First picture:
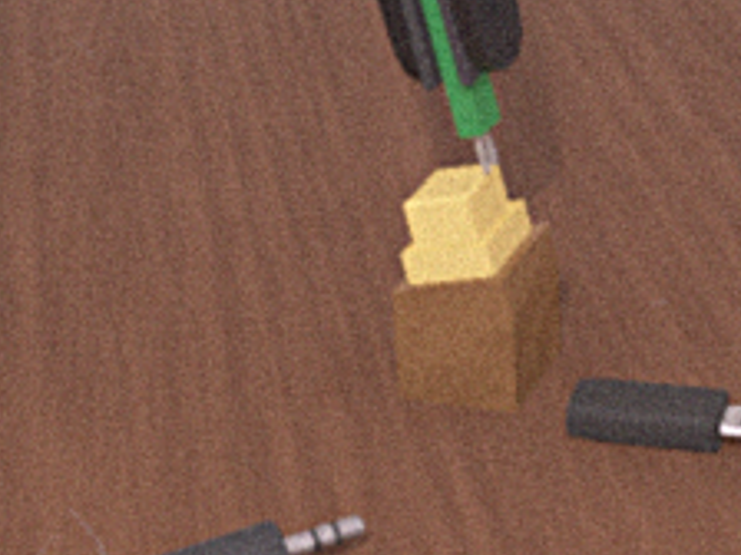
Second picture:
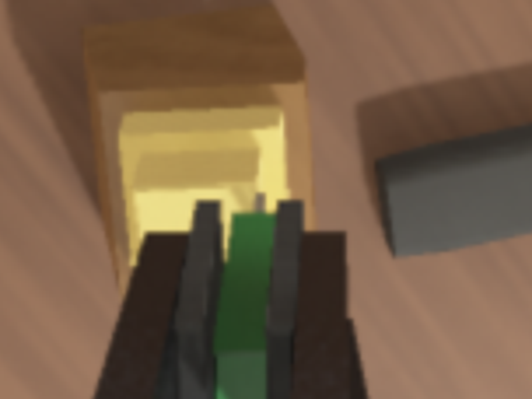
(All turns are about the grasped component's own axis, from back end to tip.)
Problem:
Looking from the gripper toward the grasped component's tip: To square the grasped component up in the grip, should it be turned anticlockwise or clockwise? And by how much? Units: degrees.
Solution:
0 deg
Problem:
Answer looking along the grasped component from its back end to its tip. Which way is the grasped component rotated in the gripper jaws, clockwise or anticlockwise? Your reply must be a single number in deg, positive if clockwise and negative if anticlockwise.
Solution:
0
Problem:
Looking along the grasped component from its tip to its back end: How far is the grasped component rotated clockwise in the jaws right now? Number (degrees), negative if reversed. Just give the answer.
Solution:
0
